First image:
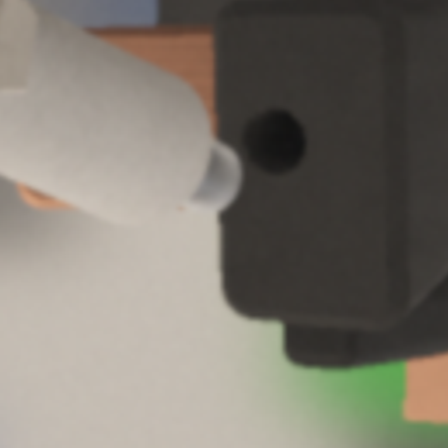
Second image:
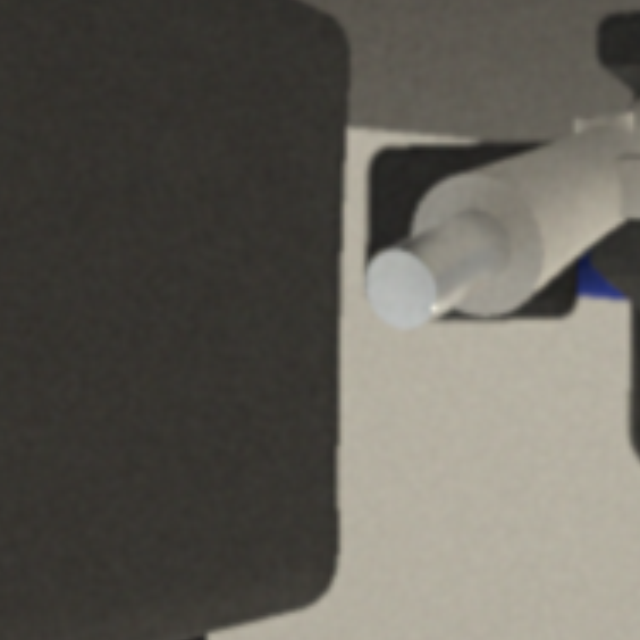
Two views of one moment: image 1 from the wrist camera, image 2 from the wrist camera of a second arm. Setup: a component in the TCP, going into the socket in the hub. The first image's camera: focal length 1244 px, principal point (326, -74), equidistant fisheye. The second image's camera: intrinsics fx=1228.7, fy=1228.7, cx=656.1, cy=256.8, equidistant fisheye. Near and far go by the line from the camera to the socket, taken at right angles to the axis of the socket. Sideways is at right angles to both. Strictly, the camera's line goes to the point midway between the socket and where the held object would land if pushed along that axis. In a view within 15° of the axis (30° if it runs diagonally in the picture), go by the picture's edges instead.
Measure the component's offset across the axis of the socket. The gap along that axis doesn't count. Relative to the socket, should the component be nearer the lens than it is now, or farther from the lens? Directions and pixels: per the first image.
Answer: Farther

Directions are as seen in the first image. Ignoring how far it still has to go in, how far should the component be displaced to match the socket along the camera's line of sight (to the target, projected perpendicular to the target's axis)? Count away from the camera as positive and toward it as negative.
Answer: +1.9 mm

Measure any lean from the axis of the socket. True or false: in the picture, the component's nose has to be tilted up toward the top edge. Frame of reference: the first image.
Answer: True

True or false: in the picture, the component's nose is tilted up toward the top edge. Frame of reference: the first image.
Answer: False

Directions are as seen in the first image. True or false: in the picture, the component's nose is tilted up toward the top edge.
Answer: False

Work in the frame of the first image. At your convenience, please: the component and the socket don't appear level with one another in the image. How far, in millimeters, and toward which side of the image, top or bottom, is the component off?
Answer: Toward the bottom, 0.9 mm
